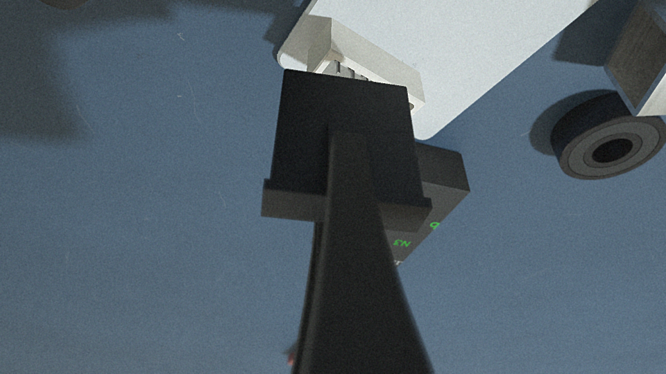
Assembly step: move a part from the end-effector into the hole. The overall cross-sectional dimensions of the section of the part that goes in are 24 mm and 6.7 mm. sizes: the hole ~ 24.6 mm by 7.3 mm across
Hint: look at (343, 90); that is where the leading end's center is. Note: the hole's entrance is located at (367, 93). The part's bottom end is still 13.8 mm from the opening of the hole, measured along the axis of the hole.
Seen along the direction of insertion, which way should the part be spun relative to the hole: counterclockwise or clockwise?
It should be spun clockwise.

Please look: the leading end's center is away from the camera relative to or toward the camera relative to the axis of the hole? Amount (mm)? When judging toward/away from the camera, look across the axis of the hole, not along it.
toward, 13 mm

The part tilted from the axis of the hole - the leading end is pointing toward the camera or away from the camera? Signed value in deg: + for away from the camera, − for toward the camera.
0
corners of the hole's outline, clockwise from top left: (333, 58), (415, 105), (396, 123), (315, 80)
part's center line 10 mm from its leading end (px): (344, 125)
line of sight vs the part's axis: 39°
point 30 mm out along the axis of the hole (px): (373, 193)
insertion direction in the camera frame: [0.02, -0.79, 0.61]
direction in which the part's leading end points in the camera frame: [0.02, -0.79, 0.61]
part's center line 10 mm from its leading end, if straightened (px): (344, 125)
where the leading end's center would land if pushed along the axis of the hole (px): (343, 49)
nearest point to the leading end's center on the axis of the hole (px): (369, 134)
